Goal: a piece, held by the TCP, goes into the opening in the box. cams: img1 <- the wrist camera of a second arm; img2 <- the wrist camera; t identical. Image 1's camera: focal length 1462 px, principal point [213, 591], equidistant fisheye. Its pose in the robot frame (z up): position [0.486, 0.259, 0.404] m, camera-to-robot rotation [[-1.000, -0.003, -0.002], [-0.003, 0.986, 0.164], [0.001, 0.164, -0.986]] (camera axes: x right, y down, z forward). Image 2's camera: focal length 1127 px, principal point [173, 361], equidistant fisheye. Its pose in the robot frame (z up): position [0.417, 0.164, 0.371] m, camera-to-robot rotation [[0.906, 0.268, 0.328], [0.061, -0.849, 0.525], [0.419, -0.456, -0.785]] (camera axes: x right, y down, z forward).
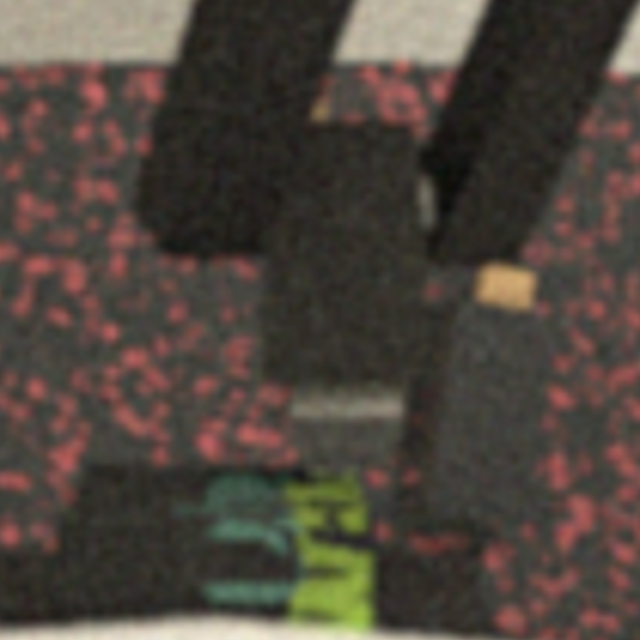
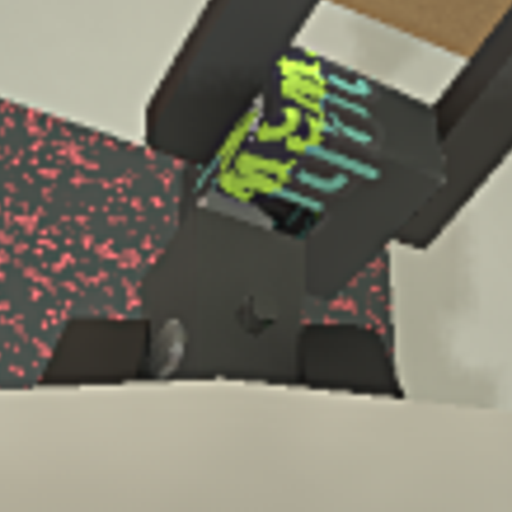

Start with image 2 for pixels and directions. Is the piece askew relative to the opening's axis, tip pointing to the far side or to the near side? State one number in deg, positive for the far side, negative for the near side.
-2
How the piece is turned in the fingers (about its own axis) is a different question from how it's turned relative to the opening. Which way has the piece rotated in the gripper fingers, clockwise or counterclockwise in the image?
Clockwise
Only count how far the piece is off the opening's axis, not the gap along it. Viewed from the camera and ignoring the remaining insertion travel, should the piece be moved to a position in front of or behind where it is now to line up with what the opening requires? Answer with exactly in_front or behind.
behind
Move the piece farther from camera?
Yes
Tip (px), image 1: [340, 469]
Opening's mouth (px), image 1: [255, 480]
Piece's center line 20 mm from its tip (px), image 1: [339, 278]
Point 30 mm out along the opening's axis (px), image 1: [260, 192]
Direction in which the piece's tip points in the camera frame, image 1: [0.02, 0.98, 0.21]
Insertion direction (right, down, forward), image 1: [-0.01, 0.97, 0.23]
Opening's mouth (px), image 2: [271, 225]
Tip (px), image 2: [220, 212]
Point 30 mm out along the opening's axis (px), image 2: [274, 387]
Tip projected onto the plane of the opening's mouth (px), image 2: [220, 206]
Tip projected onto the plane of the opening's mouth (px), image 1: [340, 481]
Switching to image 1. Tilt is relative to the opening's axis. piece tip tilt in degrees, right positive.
2
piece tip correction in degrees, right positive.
-2
